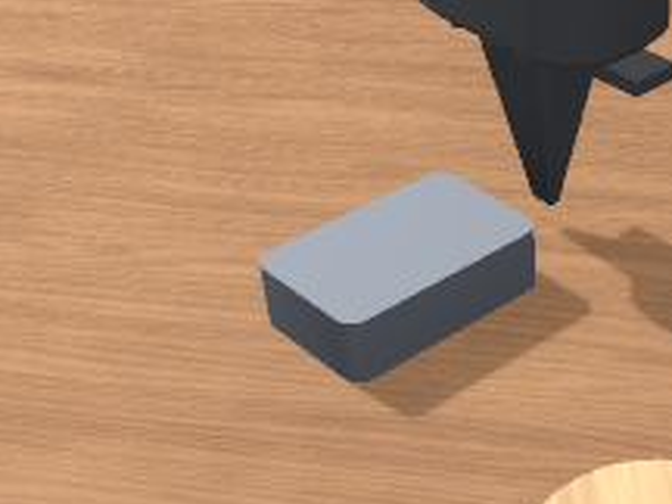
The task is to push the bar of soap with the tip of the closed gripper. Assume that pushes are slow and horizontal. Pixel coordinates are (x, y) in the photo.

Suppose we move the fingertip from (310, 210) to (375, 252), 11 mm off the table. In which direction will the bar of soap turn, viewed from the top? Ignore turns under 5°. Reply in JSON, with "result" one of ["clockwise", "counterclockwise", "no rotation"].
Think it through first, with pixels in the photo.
In the photo, it goes mostly right.
The center of mass is at (402, 271).
The push's line passes through the center of mass.
Pushing right, through the center of mass, slides it with almost no turn.
Answer: {"result": "no rotation"}
